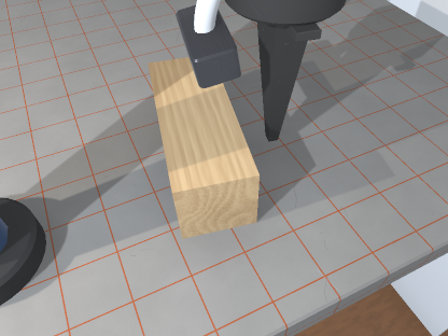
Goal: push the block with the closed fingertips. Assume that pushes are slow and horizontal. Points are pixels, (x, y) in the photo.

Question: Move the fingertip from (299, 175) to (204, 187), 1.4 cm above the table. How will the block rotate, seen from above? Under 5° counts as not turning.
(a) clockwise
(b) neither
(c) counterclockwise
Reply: a
